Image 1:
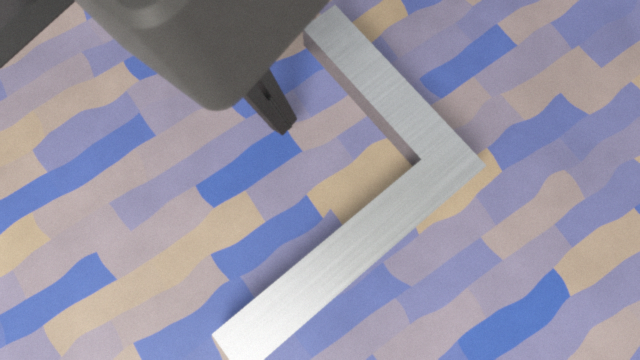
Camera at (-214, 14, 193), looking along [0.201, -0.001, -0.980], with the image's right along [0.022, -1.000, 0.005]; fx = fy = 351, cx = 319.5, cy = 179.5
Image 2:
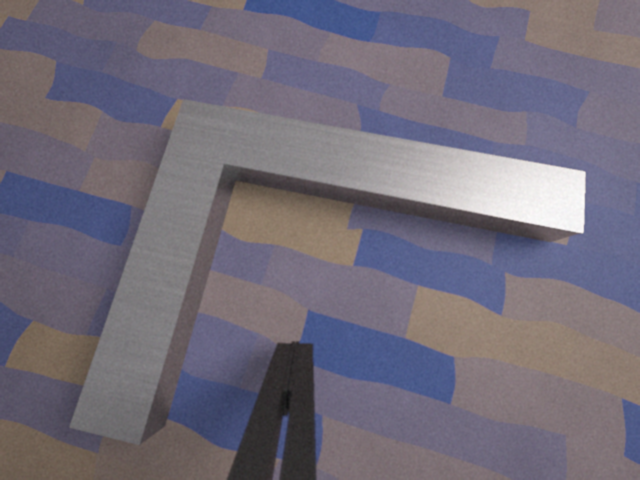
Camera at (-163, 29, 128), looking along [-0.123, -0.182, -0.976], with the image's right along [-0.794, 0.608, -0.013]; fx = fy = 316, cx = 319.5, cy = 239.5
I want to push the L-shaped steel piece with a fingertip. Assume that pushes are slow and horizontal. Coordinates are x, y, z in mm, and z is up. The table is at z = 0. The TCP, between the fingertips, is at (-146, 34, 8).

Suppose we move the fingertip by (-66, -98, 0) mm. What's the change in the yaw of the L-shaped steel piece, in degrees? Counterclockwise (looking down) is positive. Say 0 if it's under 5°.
0

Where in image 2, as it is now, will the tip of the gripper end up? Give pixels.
(284, 71)

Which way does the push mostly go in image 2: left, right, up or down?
up

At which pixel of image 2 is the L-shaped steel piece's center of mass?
(293, 213)
